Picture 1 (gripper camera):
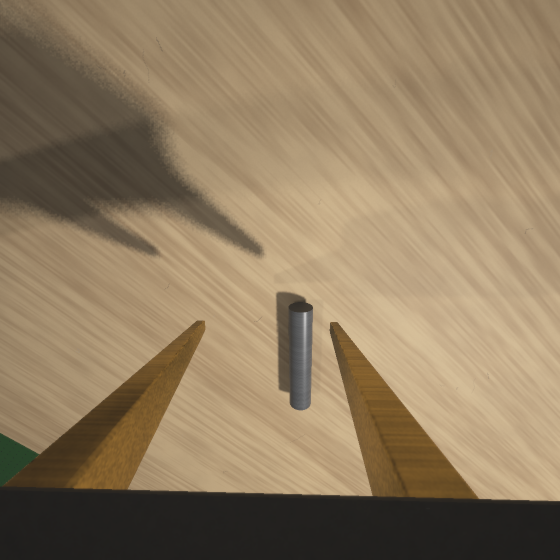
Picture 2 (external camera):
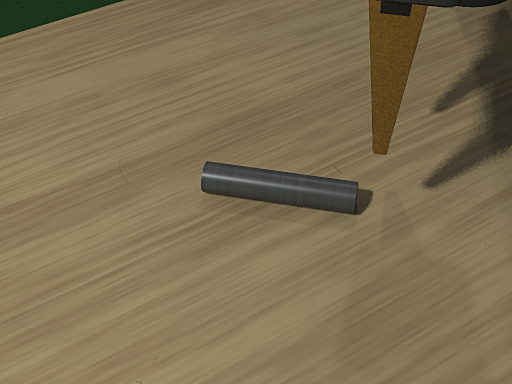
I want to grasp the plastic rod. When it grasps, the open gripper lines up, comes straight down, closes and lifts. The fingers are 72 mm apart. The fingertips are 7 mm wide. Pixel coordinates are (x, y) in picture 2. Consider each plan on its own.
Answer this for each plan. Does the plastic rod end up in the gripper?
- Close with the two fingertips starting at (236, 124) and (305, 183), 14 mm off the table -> No
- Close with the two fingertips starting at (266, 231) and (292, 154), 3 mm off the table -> Yes
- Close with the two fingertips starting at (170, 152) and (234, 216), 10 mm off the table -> No
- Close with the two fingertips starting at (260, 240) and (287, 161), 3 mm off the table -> Yes
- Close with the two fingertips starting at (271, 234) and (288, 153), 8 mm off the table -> Yes
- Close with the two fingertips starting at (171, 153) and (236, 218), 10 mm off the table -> No
